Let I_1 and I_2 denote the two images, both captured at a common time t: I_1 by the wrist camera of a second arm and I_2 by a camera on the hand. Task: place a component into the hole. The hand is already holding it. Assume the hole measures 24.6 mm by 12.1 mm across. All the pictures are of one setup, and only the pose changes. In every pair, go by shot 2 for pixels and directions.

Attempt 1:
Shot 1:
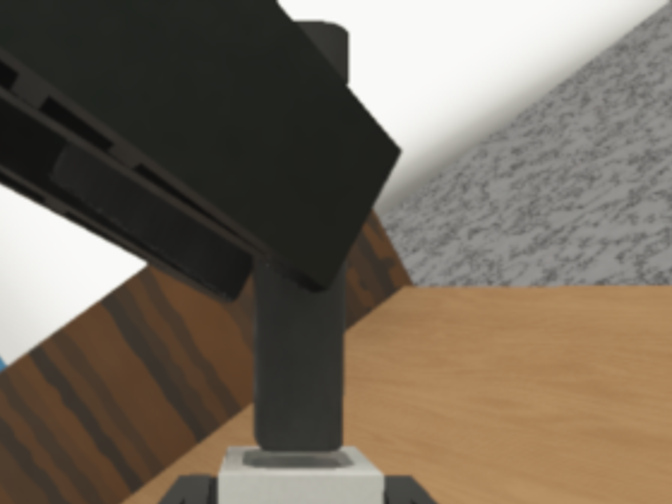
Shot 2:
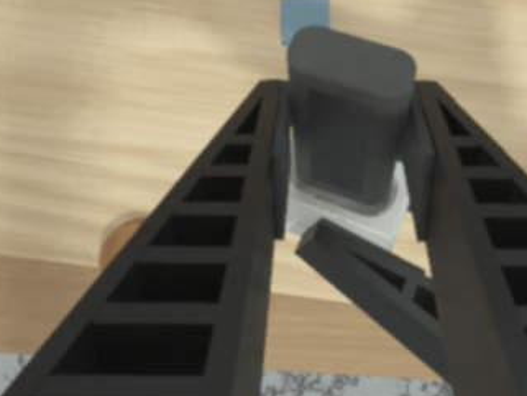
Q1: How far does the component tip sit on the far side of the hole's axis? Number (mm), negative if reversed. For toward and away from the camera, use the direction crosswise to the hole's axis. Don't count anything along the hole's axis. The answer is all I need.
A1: -0.1
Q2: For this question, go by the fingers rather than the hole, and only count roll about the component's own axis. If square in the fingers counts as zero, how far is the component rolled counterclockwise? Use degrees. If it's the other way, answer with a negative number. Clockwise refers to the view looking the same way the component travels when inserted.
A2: -20
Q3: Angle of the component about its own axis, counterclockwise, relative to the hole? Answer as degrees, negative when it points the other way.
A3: 2
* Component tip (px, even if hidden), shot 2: (343, 176)
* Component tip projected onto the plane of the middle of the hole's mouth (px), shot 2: (342, 179)
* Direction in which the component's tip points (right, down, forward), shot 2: [0.00, 0.50, 0.87]
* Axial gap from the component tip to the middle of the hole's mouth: 1.8 mm

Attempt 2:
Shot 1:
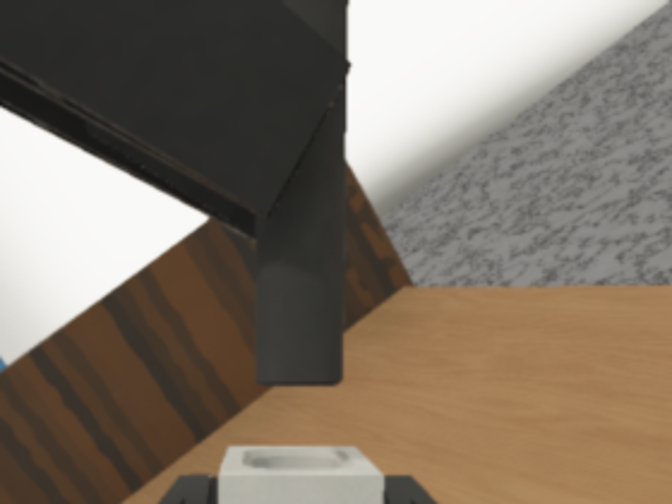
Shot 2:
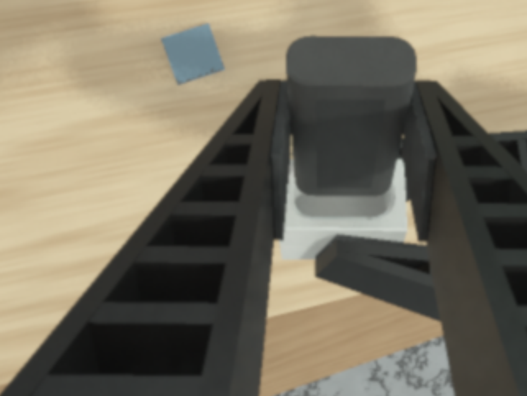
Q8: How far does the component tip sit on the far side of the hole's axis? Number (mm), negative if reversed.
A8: 0.0
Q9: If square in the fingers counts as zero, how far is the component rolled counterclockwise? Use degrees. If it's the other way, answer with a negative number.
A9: 0
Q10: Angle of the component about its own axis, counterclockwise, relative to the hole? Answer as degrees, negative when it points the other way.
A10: 0
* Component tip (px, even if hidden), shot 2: (343, 176)
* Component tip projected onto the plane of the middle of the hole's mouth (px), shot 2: (342, 193)
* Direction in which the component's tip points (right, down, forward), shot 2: [0.00, 0.50, 0.87]
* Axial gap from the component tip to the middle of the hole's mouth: 9.8 mm

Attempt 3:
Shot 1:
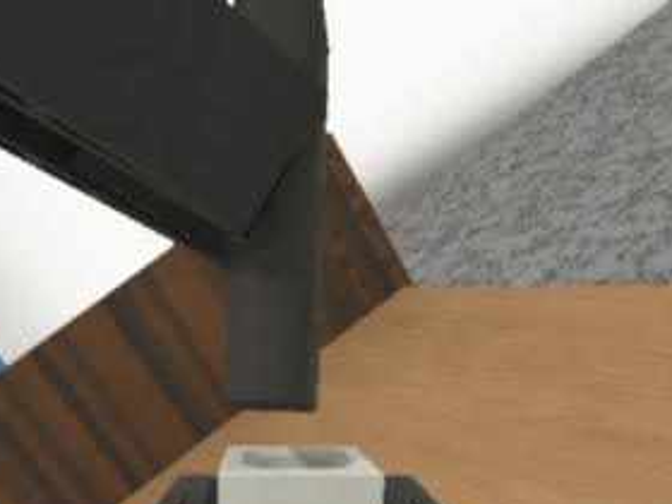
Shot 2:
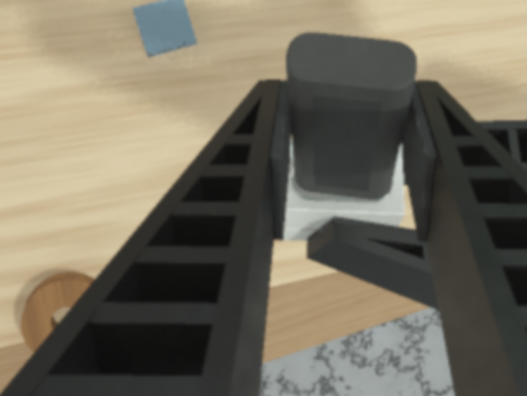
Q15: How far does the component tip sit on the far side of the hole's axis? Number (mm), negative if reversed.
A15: -3.0
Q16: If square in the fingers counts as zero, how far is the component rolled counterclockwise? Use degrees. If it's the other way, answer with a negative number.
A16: -7
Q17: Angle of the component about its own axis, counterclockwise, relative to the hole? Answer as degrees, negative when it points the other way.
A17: -7
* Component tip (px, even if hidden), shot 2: (343, 176)
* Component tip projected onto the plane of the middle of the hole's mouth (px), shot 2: (340, 186)
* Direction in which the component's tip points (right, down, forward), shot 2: [0.00, 0.50, 0.87]
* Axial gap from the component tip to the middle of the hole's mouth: 6.4 mm

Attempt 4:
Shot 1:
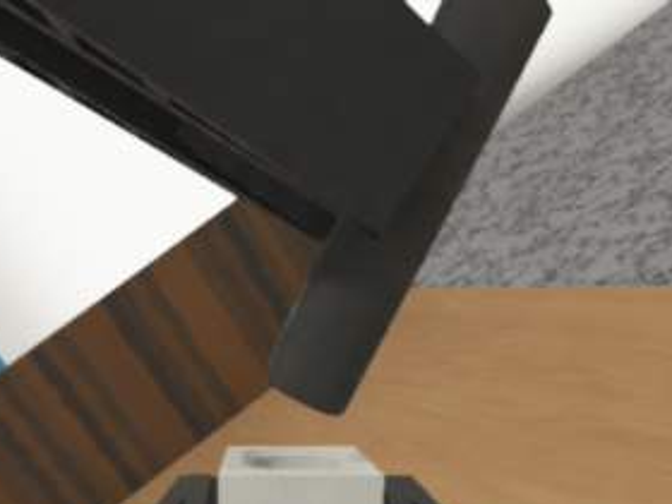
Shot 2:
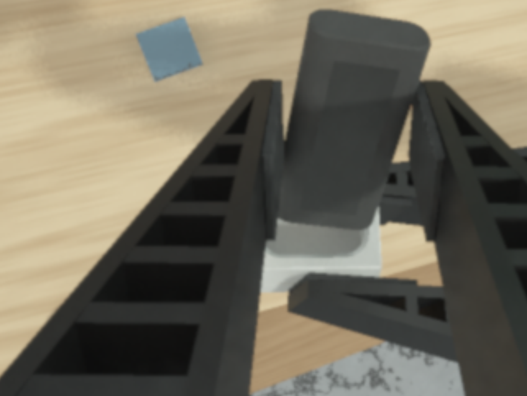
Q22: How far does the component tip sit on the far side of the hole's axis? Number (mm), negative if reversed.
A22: 0.9
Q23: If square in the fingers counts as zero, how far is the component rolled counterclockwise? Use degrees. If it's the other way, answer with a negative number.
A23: 2
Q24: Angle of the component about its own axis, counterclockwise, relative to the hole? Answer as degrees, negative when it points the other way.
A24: -1
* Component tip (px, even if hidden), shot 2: (322, 211)
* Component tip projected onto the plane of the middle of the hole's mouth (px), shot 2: (322, 224)
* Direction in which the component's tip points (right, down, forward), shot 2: [-0.18, 0.79, 0.59]
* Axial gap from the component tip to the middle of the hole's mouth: 9.8 mm

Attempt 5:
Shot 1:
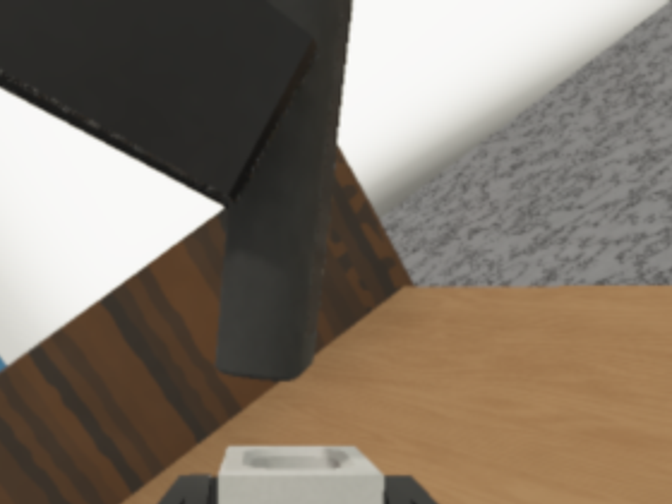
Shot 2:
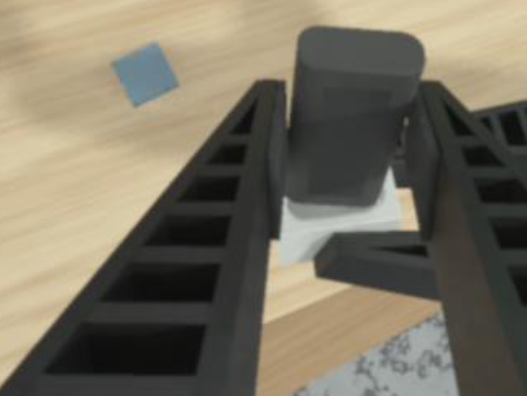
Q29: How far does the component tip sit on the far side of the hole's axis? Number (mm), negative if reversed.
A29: -4.2
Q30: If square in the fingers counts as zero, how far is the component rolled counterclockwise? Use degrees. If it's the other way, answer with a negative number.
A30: 0
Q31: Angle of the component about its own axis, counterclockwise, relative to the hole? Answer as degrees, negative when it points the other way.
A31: -9
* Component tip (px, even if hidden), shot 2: (331, 186)
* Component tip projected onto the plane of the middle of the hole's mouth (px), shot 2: (330, 206)
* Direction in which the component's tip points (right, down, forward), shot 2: [-0.10, 0.59, 0.80]
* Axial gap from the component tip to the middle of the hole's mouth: 11.8 mm

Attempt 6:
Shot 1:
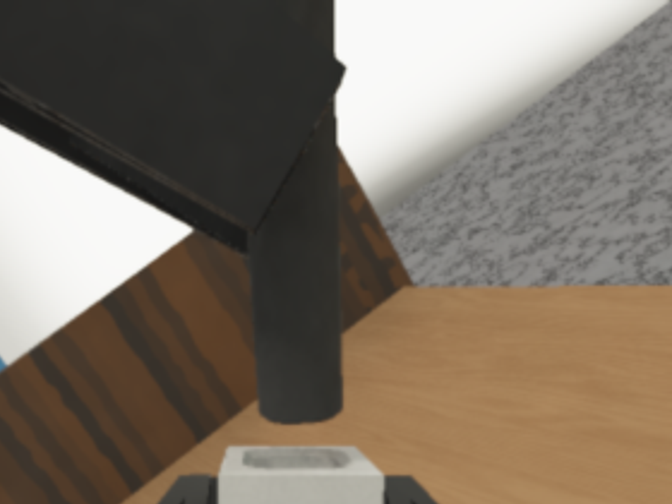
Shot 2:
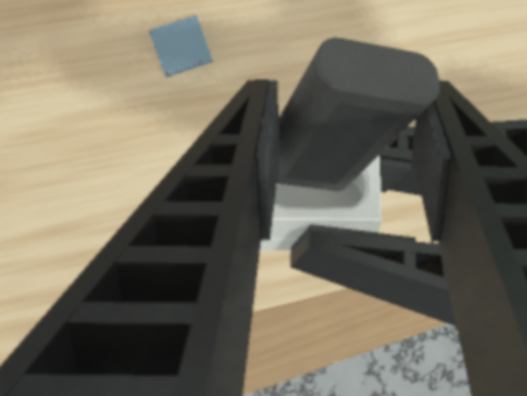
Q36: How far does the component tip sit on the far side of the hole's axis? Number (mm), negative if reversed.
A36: 0.4
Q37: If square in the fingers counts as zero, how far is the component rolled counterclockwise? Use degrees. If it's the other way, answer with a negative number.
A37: -1
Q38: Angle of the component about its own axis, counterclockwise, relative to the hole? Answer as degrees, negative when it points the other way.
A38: 0
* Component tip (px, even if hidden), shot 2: (305, 167)
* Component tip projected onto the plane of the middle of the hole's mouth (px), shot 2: (305, 181)
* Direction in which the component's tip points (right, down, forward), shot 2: [-0.29, 0.41, 0.86]
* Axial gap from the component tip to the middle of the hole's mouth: 8.4 mm
